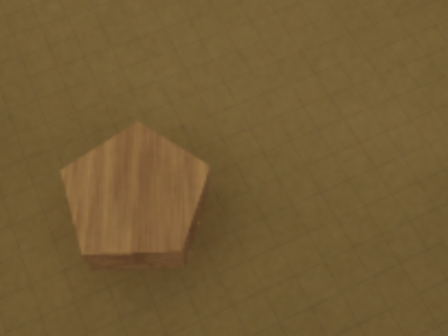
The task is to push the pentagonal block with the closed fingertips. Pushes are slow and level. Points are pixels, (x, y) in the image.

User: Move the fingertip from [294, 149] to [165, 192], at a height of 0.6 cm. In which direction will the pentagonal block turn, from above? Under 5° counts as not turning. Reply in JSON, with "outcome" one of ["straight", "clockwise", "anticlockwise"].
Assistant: {"outcome": "straight"}
